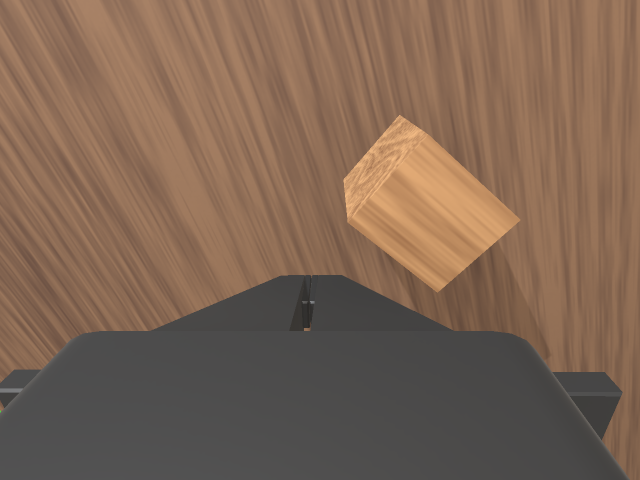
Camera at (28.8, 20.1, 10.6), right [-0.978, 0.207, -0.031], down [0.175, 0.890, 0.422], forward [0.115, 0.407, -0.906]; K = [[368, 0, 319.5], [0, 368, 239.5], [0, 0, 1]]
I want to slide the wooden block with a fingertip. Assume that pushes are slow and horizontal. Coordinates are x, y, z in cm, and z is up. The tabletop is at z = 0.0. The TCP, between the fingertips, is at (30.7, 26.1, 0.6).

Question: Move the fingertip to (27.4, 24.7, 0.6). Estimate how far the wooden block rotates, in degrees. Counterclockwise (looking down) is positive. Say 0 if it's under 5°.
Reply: 40
